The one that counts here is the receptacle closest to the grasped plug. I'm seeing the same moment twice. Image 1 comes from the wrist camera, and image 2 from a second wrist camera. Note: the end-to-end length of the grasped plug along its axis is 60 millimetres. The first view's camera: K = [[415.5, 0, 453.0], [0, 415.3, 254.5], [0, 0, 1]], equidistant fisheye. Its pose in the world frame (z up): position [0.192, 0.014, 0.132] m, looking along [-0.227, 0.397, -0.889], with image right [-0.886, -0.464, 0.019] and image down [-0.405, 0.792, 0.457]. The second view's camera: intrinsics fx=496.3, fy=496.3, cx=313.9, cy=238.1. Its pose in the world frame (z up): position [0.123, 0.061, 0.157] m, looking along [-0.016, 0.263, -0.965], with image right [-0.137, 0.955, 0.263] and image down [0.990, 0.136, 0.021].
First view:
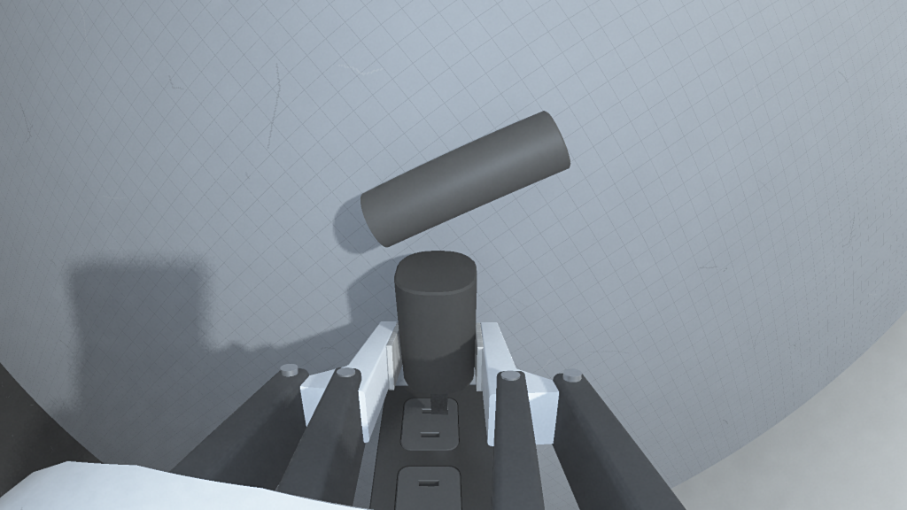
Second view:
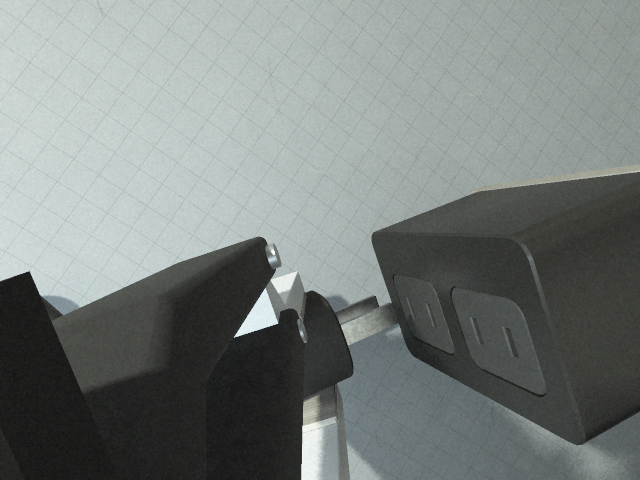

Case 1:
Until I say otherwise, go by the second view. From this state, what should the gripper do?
Twist the grasped plug 2 degrees counterclockwise, as seen from its tail end. Move the grasped plug 5.3 mm down in the image and 2.0 mm toward the camera. Then guide it straight in.
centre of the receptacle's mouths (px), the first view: [430, 422]
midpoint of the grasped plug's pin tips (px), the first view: [440, 401]
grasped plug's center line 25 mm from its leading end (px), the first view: [438, 354]
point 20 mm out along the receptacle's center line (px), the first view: [427, 388]
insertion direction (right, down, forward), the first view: [0.01, 0.89, 0.46]
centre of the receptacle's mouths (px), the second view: [421, 312]
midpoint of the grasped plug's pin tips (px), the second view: [386, 308]
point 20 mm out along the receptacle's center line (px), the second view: [362, 338]
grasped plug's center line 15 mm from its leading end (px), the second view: [341, 327]
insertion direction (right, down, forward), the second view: [0.91, -0.34, 0.24]
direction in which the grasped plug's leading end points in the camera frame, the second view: [0.91, -0.34, 0.24]
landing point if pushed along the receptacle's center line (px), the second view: [411, 297]
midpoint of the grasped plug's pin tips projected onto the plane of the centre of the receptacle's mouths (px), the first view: [441, 415]
